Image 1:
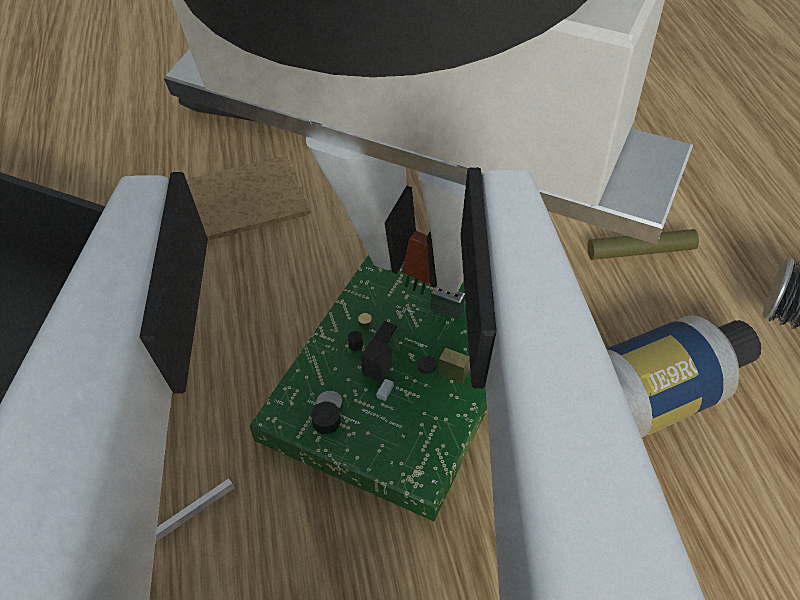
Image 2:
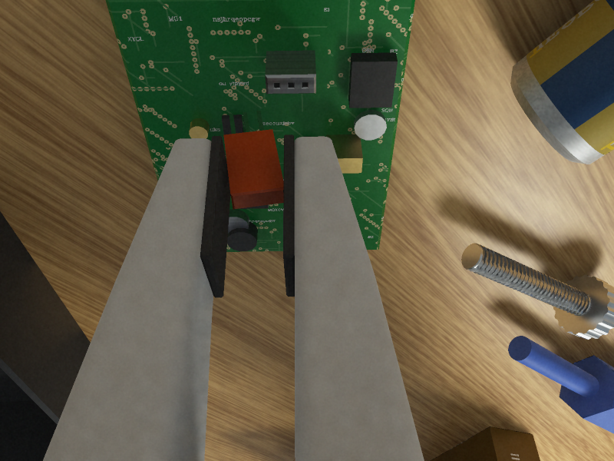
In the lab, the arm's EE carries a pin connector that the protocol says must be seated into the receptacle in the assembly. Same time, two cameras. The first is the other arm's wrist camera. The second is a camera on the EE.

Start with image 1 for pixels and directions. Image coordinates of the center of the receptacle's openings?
(448,292)

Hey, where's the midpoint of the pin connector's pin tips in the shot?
(414,290)

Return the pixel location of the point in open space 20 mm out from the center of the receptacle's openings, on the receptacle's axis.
(451,244)

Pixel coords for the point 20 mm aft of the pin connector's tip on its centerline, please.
(425,246)

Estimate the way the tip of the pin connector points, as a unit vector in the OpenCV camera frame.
[-0.13, 0.58, 0.80]

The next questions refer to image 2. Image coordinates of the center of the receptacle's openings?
(290,85)

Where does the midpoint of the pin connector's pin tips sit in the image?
(244,113)

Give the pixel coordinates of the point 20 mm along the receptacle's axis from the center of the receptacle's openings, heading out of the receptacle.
(290,159)

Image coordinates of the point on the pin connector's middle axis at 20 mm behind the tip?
(257,188)

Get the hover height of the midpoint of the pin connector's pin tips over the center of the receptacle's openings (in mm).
1.7 mm

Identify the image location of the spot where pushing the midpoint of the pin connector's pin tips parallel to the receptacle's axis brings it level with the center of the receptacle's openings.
(245,108)

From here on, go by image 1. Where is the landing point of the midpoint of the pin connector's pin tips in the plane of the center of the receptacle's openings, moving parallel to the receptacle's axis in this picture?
(414,293)

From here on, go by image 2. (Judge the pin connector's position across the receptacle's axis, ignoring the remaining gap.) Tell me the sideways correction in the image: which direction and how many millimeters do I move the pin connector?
Right, 8.2 mm

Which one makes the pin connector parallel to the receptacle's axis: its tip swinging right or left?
right

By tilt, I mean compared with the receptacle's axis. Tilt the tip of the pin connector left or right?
Right

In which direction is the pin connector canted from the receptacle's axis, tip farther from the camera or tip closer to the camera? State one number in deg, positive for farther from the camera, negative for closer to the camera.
0.9

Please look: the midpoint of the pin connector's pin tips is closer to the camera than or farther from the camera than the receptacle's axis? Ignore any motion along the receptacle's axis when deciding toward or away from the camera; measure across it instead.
farther

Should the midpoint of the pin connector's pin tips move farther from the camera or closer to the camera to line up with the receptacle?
closer

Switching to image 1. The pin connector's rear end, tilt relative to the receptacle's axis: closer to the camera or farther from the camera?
closer

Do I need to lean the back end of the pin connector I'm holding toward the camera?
No.
